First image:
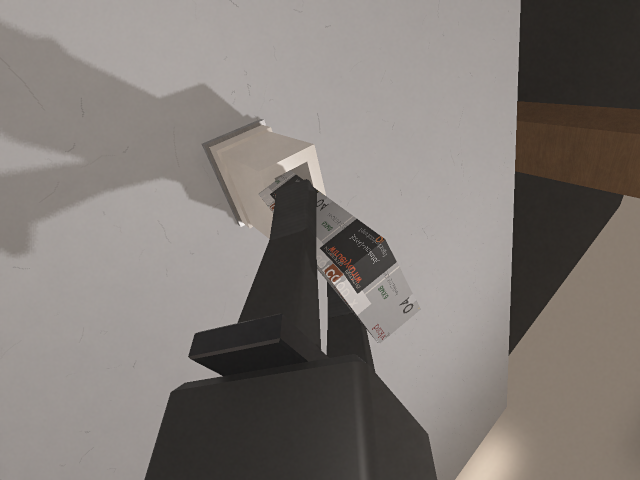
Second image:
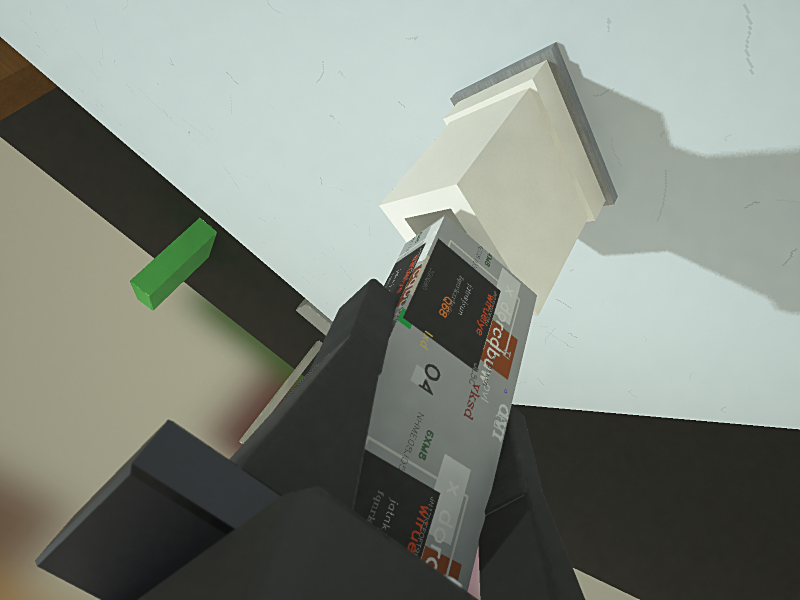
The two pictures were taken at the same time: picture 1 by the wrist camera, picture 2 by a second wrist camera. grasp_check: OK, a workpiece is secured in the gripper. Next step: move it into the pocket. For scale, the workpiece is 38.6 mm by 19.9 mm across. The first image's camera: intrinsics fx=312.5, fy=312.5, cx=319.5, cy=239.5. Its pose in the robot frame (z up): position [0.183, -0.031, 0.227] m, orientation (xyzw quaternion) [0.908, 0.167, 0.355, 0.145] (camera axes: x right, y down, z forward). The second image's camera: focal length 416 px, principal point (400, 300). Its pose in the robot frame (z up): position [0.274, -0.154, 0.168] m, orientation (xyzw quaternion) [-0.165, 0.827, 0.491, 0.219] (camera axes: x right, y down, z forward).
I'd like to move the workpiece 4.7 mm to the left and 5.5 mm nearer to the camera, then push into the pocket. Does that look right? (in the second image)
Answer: Not yet. That move goes the wrong way. Tilt the workpiece's back end 9° to the left and 7° further from the camera, pivoting on its leading end. Roll it 15° clockwise, as seen from its back end. Move the workpiece 4.7 mm to the left and 5.5 mm further from the camera. Then guide it straight in.
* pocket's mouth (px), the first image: (300, 202)
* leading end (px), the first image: (293, 209)
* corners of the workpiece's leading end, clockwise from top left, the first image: (258, 193), (289, 169), (324, 223), (297, 244)
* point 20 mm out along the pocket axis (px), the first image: (322, 213)
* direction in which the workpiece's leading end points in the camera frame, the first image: [-0.42, -0.43, 0.80]
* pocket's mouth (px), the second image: (458, 260)
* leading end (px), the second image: (470, 268)
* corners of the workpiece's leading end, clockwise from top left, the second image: (405, 243), (445, 214), (537, 295), (490, 312)
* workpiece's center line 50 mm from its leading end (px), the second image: (416, 417)
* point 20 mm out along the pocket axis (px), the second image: (427, 306)
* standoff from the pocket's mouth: 3.9 mm
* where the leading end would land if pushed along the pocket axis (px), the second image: (476, 260)
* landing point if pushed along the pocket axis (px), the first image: (289, 207)
